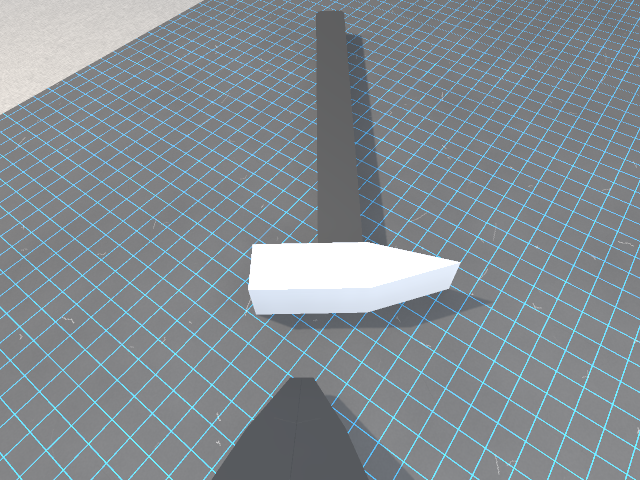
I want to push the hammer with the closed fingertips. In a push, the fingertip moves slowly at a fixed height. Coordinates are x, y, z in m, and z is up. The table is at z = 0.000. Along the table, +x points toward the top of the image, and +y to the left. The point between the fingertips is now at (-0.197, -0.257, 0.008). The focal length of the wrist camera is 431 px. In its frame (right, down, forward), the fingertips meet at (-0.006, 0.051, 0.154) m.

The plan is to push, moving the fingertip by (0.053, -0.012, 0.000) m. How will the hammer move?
It slides along with almost no turn.
